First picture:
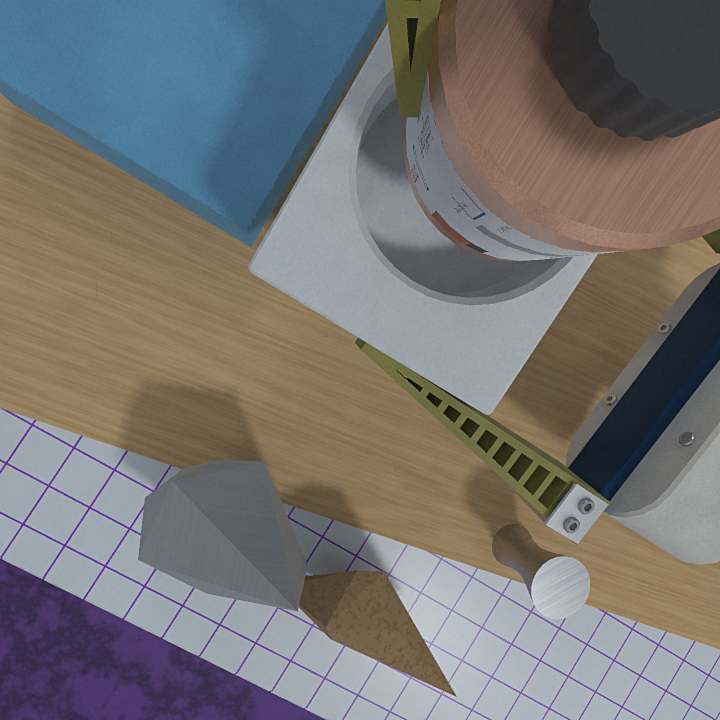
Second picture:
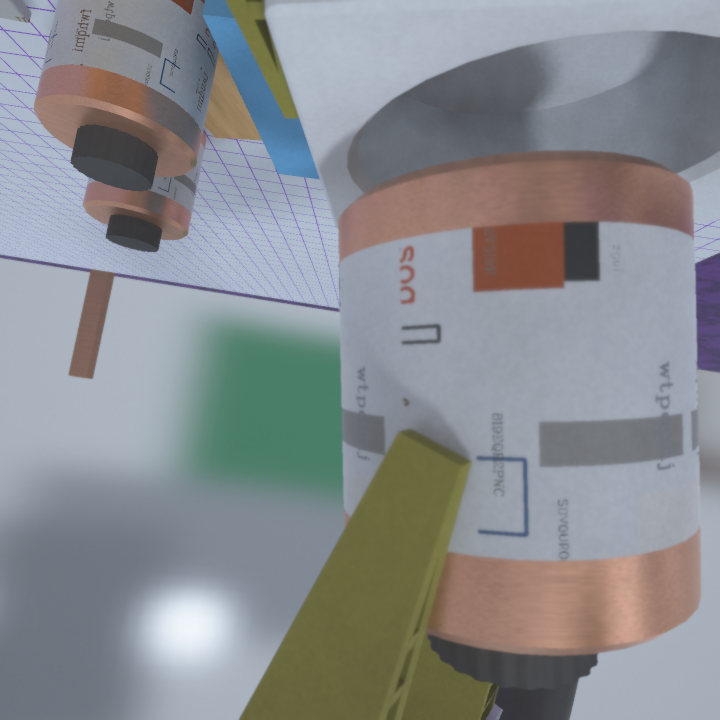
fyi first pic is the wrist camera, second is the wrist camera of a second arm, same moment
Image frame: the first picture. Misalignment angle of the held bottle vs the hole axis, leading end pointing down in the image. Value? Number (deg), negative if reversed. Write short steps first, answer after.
Leading end at (517, 145)
50 mm back along its center line: (611, 65)
If it were straight, that would be at (625, 72)
The difference has a component of 6.5 px up in the image
At about 6.97 px/mm, that's 6.5 / 6.97 = 0.9 mm
Its rear end leans asin(0.9 / 50) = 1° that way, so its leading end points down in the image
=> 1
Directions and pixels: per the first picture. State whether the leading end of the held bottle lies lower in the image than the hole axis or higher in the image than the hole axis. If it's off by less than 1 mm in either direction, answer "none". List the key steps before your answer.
Leading end at (517, 145), hole at (478, 174)
Gap along the axis ≈ 9.8 mm
Pushed straight in, it lands at (504, 153)
Its miss has a component of 20.8 px up in the image
Scale that way ≈ 3.92 px/mm
Offset = 20.8 / 3.92 = 5.3 mm
=> higher
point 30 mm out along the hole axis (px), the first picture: (516, 149)
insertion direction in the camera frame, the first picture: [-0.05, -0.17, 0.98]
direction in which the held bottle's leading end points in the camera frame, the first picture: [0.00, -0.16, 0.99]
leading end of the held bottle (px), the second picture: (500, 210)
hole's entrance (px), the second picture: (541, 161)
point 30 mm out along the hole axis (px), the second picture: (545, 326)
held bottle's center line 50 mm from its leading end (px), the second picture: (506, 496)
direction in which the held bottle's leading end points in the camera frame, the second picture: [-0.02, -1.00, 0.00]
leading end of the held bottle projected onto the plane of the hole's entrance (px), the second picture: (499, 155)
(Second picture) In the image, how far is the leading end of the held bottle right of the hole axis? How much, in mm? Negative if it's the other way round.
-7.1
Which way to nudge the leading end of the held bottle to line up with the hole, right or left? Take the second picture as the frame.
right
